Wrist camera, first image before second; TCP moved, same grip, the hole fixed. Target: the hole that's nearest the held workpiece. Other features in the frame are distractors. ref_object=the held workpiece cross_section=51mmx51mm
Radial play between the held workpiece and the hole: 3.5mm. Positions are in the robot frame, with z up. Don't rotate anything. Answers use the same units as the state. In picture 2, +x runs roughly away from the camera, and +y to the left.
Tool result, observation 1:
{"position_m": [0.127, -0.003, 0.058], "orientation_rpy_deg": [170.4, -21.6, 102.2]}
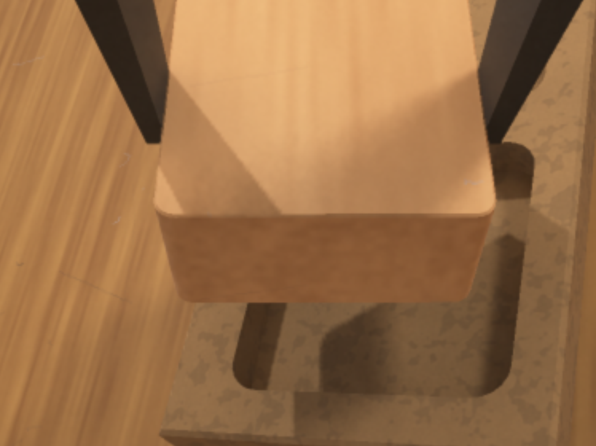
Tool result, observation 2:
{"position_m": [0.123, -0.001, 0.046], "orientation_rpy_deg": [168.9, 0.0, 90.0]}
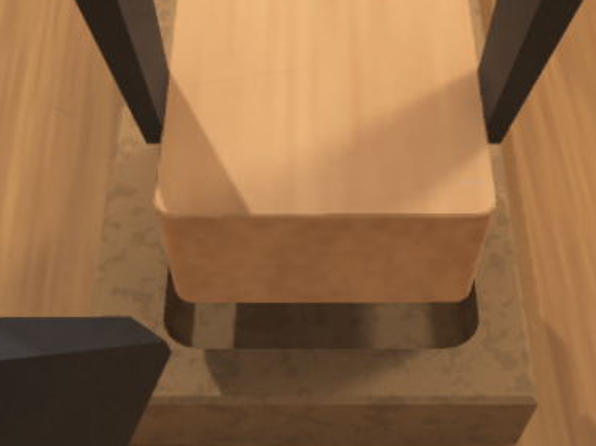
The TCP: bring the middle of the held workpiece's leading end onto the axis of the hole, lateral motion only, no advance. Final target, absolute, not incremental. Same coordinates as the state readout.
[0.123, -0.001, 0.046]
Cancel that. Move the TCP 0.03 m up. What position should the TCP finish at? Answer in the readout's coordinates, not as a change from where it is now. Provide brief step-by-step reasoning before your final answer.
Now at [0.123, -0.001, 0.046]
Move by [0.000, 0.000, 0.030]
x: 0.123 + 0.000 = 0.123
y: -0.001 + 0.000 = -0.001
z: 0.046 + 0.030 = 0.076
=> [0.123, -0.001, 0.076]
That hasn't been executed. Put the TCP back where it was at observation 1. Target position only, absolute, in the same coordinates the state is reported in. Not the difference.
[0.127, -0.003, 0.058]
